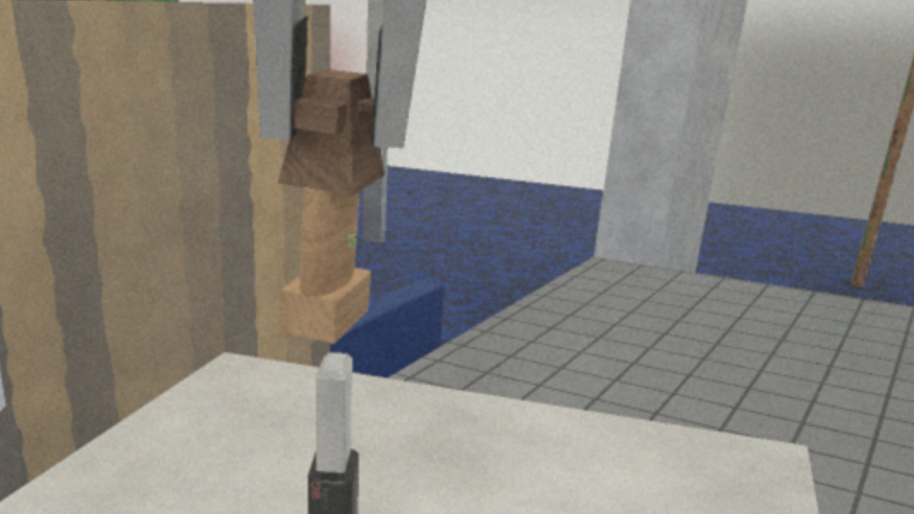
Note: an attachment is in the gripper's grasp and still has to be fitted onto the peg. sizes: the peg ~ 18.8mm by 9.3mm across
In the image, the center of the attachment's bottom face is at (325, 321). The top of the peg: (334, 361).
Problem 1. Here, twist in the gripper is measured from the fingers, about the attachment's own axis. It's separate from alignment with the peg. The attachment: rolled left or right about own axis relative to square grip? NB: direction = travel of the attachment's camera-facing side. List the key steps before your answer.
Across its bottom, its midline runs from (299, 315) to (352, 327)
Square in the fingers, that would run from (296, 318) to (354, 323)
So it's rolled about 17° left
So: left
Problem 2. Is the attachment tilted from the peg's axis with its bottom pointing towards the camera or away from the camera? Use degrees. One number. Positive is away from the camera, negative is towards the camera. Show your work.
If it were straight, the attachment would be seen about 71° from end-on
It's seen about 67° from end-on
Its tail end leans 71 - 67 = 4° towards the camera, so its bottom points away from the camera
So: +4
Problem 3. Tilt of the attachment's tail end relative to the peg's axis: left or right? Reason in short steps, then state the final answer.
Bottom at (325, 321)
50 mm back along its center line: (335, 125)
If it were straight, that would be at (325, 122)
The difference has a component of 9.7 px right
At about 4.2 px/mm, that's 9.7 / 4.2 = 2.3 mm
Its tail end leans asin(2.3 / 50) = 3° that way, so its bottom points left
So: right
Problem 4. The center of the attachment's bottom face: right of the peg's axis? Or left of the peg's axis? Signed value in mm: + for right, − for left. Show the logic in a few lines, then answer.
Bottom at (325, 321), peg at (334, 361)
Gap along the axis ≈ 23.9 mm
Pushed straight on, it lands at (325, 403)
Its miss has a component of 9.0 px left
Scale that way ≈ 3.4 px/mm
Offset = 9.0 / 3.4 = 2.6 mm
So: -2.6
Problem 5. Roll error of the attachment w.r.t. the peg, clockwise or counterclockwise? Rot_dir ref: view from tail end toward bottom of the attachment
clockwise
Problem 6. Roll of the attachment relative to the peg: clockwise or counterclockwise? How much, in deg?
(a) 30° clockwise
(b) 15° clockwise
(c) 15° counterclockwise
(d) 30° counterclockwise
b
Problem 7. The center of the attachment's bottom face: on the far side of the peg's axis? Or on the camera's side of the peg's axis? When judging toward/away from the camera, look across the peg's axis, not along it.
camera's side
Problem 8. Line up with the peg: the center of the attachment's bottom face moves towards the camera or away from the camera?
away
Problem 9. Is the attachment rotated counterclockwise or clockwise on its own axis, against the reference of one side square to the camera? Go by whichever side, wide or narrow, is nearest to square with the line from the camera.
clockwise
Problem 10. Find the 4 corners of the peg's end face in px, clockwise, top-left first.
(327, 352), (348, 353), (342, 372), (319, 370)
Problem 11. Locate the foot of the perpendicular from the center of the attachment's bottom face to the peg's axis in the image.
(335, 287)
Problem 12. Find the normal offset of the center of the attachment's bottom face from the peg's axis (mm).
31.8
